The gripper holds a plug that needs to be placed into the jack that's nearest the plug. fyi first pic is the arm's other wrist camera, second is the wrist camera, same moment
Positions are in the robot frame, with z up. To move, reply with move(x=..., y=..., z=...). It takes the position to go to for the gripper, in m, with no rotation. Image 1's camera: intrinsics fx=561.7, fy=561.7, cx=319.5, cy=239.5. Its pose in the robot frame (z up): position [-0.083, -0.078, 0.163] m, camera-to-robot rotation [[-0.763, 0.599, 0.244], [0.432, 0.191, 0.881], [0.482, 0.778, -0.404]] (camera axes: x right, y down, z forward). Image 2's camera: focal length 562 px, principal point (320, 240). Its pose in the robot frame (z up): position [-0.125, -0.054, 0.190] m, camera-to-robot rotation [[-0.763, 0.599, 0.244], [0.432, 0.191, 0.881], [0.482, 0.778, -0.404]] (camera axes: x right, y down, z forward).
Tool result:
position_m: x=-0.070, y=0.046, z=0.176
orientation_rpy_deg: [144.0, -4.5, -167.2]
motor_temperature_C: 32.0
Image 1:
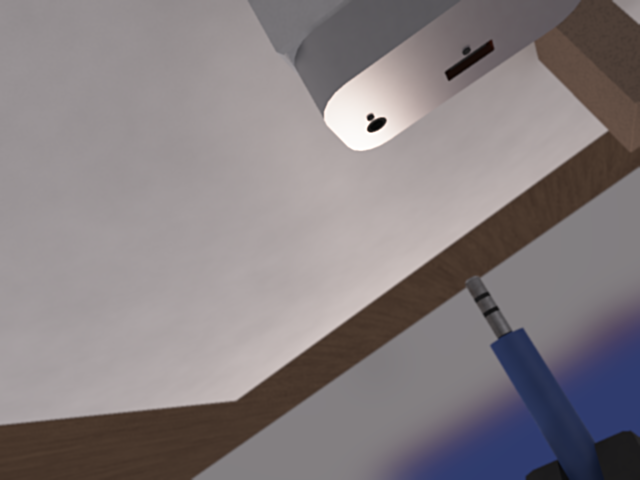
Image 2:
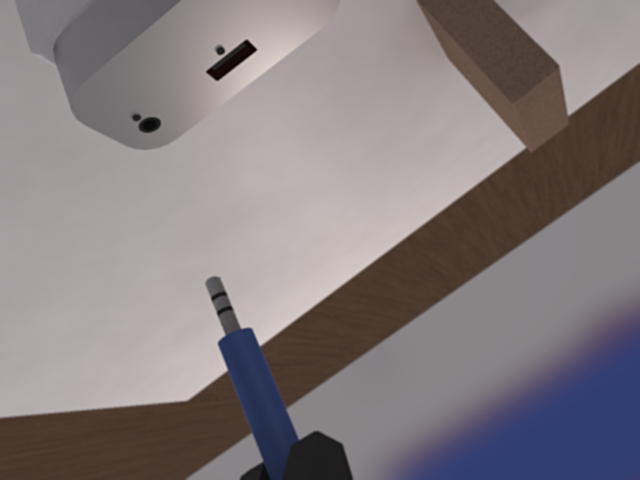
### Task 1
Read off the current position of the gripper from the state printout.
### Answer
x=-0.070, y=0.046, z=0.176
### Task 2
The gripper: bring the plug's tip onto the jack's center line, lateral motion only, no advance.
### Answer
move(x=-0.070, y=0.046, z=0.176)
